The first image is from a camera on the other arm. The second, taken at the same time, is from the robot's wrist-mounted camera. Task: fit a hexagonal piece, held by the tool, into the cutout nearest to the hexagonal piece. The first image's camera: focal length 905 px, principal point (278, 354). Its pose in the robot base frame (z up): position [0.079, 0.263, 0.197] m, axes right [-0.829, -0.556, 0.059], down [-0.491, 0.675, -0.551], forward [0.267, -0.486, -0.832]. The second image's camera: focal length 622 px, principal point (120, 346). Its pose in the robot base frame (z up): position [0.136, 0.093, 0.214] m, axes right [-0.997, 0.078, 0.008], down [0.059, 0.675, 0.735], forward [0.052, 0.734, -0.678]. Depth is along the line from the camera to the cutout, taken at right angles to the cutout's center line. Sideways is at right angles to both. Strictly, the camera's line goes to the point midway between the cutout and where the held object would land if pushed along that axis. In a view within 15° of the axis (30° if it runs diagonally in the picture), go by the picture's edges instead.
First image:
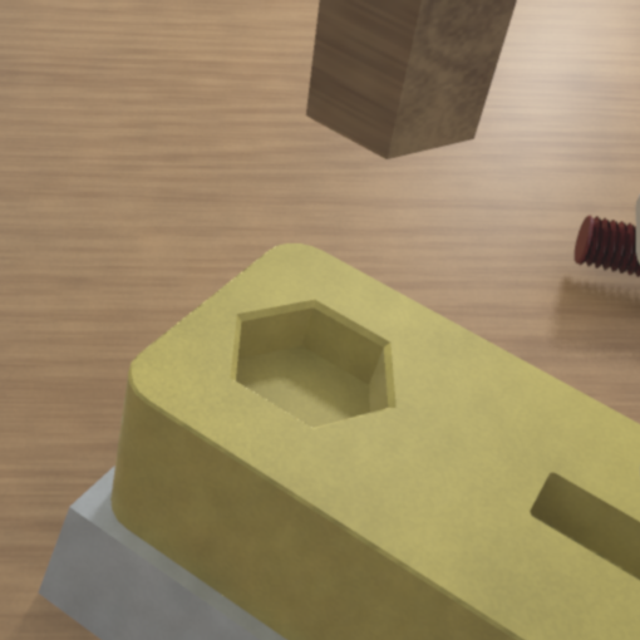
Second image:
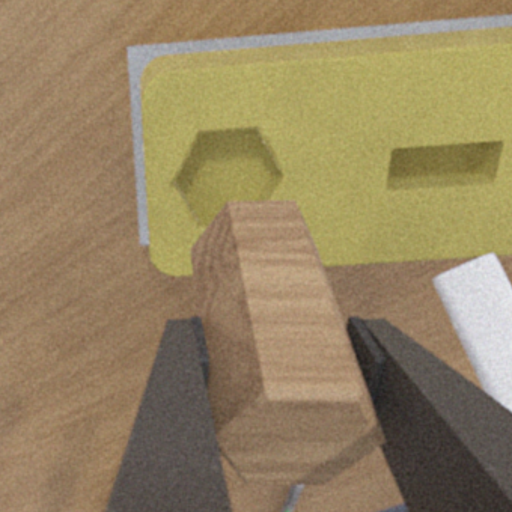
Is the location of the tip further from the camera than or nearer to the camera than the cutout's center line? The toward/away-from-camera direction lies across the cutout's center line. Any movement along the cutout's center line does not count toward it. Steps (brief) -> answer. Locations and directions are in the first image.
The first image: tip at (391, 103), cutout at (314, 359)
The second image: tip at (252, 246), cutout at (228, 181)
Let g be the gap along the axis, d the offset away from the first image's camera, and s the offset to the right in the first image
s ≈ -1.0 mm
In the first image it looks 35.7 mm out along the axis: 0.75 g + 0.66 d = 35.7
In the second image it looks 13.5 mm out along the axis: 0.32 g - 0.94 d + 0.09 s = 13.5
Solving: g = 46.4 mm, d = 1.3 mm
So: further
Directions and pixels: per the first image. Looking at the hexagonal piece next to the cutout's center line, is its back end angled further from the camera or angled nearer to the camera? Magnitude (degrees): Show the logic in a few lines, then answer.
If it were straight, the hexagonal piece would be seen about 65° from end-on
It's seen about 53° from end-on
Its back end leans 65 - 53 = 12° nearer to the camera, so its tip points further from the camera
So: nearer, 12 degrees
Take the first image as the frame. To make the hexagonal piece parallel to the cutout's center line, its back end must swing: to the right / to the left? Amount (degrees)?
right, 5 degrees
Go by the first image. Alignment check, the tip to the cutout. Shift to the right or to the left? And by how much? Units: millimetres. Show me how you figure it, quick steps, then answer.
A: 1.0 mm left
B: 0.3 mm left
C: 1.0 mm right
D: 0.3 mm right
Tip at (391, 103), cutout at (314, 359)
Gap along the axis ≈ 46.5 mm
Pushed straight in, it lands at (310, 352)
Its miss has a component of 5.9 px to the left
Scale that way ≈ 5.98 px/mm
Offset = 5.9 / 5.98 = 1.0 mm
So: C
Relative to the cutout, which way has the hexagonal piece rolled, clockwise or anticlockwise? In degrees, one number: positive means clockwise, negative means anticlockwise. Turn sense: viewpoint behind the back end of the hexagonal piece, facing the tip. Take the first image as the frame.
4
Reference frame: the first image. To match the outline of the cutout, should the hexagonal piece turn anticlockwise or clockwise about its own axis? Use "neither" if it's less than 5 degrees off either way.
neither
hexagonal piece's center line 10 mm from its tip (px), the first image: (404, 37)
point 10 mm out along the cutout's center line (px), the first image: (329, 314)
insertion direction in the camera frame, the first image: [-0.21, 0.71, 0.67]
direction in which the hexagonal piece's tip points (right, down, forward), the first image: [-0.07, 0.60, 0.80]
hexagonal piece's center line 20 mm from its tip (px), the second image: (268, 311)
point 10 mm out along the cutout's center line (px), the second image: (233, 193)
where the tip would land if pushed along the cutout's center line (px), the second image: (223, 178)
